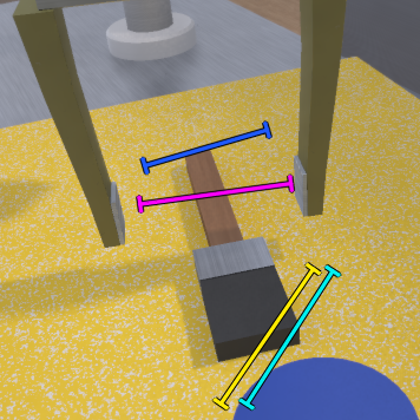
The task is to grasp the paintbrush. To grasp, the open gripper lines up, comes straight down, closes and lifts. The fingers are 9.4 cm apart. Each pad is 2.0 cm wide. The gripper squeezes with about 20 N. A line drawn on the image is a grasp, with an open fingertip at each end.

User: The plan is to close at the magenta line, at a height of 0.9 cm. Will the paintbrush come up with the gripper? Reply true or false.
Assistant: true
